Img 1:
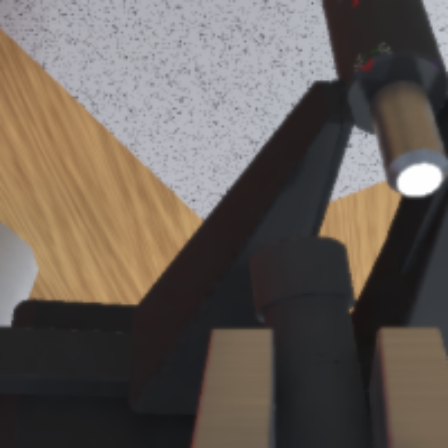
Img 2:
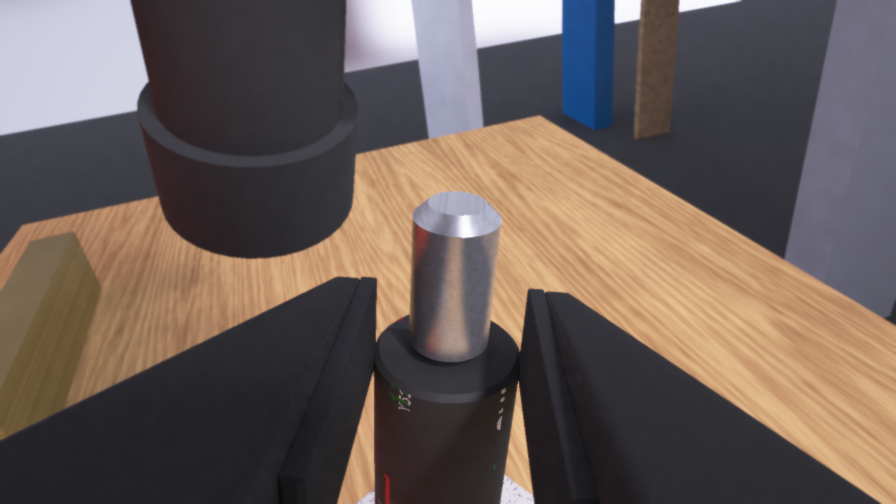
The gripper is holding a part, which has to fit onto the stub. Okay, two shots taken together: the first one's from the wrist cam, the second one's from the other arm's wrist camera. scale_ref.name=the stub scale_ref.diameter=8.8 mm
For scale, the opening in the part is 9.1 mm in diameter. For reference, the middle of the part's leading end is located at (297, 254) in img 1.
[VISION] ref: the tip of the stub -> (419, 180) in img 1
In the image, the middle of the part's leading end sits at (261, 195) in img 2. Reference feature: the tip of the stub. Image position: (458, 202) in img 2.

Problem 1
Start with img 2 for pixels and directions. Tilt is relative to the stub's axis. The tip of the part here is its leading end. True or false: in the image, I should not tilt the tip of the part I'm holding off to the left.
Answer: True

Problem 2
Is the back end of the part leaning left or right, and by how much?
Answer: Right, 4°

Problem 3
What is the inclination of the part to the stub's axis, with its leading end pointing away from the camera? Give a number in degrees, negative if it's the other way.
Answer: 17

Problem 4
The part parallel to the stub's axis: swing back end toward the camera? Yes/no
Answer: no

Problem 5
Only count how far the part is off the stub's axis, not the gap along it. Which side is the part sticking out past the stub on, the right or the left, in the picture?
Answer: left

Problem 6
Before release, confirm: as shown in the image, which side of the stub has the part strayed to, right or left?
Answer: Left

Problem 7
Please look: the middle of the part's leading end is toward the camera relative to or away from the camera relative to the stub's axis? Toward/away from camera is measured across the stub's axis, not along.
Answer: toward
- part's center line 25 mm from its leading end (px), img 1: (324, 433)
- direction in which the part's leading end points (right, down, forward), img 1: [-0.13, -0.92, 0.37]
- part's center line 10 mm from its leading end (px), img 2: (250, 76)
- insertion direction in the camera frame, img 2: [-0.06, 0.88, 0.48]
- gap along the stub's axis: 4.8 mm
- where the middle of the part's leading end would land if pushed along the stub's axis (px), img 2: (266, 250)
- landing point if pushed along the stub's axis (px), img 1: (294, 229)
